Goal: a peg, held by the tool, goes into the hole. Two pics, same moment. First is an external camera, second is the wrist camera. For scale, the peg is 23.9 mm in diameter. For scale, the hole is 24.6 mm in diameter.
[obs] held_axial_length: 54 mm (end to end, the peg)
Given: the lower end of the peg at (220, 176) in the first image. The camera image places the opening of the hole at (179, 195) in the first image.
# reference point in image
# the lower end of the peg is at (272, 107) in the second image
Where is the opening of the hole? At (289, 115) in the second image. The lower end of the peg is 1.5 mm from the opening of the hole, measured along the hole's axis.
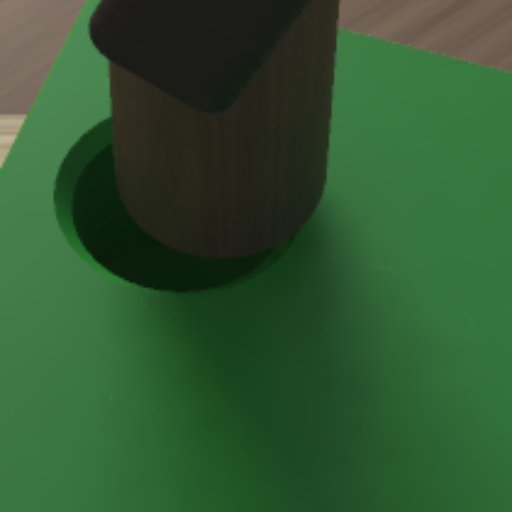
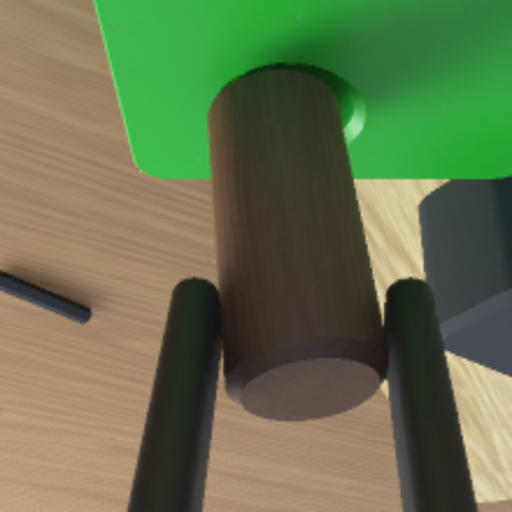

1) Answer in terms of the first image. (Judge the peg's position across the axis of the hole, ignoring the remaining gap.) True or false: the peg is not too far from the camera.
False

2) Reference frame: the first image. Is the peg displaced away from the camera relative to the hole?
Yes

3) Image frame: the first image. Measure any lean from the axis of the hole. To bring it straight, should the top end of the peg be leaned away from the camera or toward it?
Lean it 7 degrees away from the camera.

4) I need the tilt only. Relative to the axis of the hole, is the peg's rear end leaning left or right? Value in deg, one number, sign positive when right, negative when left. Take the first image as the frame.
-1

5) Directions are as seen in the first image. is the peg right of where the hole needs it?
yes

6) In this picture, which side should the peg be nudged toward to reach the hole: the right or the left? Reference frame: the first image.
It should be nudged toward the left.
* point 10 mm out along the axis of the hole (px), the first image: (181, 137)
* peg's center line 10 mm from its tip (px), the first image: (221, 127)
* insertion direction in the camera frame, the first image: [0.00, 0.60, 0.80]
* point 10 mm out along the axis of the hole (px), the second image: (288, 158)
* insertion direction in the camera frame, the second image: [0.01, -0.73, 0.68]
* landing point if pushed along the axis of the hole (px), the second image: (272, 101)
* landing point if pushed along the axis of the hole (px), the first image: (220, 184)

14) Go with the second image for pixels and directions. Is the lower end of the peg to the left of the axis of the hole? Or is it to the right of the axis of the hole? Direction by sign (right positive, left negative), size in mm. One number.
-3.3

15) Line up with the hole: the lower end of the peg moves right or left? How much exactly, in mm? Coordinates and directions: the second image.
right, 3.3 mm

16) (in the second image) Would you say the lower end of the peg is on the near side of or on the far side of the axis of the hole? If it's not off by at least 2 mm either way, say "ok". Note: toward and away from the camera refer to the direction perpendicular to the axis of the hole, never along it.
near side

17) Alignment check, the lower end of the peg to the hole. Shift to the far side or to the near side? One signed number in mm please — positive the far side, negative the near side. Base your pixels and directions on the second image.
3.7
